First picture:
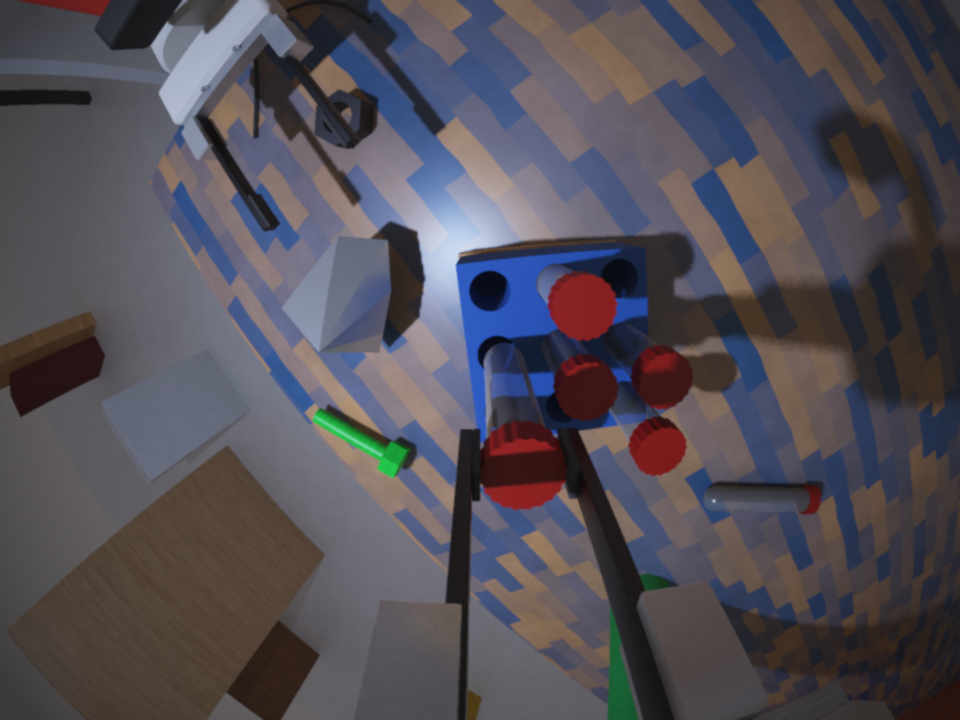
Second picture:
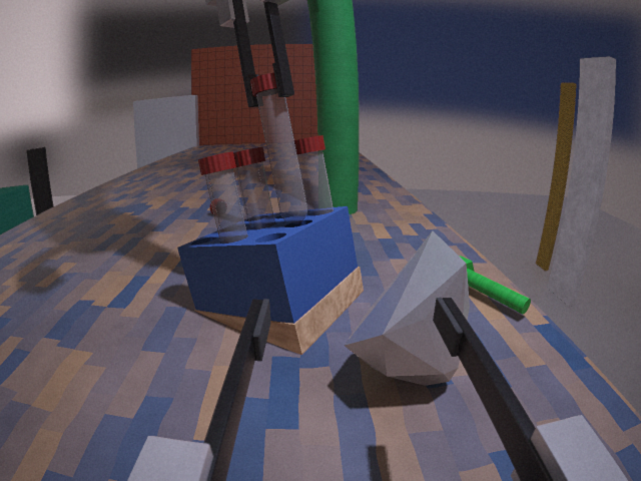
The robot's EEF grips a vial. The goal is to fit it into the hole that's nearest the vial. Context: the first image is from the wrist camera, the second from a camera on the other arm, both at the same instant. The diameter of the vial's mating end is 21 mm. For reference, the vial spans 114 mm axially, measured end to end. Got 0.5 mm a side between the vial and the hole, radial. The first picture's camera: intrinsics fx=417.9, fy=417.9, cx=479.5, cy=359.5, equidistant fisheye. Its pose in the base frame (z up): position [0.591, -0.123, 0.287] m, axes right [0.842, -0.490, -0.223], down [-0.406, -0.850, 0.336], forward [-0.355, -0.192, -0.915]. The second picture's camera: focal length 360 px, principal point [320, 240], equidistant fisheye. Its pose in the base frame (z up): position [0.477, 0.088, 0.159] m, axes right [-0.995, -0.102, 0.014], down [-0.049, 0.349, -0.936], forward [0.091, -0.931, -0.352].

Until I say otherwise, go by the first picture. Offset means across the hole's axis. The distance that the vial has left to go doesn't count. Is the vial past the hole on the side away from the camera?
Yes
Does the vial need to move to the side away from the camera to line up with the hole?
No
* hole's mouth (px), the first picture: [497, 354]
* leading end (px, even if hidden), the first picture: [502, 357]
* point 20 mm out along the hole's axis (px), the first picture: [498, 367]
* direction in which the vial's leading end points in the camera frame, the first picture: [0.00, -0.32, 0.95]
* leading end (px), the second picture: [296, 223]
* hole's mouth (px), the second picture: [298, 223]
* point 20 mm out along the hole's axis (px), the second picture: [293, 198]
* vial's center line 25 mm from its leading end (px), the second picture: [289, 191]
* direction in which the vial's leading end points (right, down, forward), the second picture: [0.19, 0.95, 0.24]
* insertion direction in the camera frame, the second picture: [0.18, 0.95, 0.24]
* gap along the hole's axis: 0.2 mm
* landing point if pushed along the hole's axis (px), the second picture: [296, 223]
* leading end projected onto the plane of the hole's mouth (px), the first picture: [502, 357]
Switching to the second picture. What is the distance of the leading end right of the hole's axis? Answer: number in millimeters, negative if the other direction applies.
-1.5
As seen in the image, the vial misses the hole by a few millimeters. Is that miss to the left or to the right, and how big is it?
To the left, 1.5 mm
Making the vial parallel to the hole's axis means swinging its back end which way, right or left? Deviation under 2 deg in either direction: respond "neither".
neither
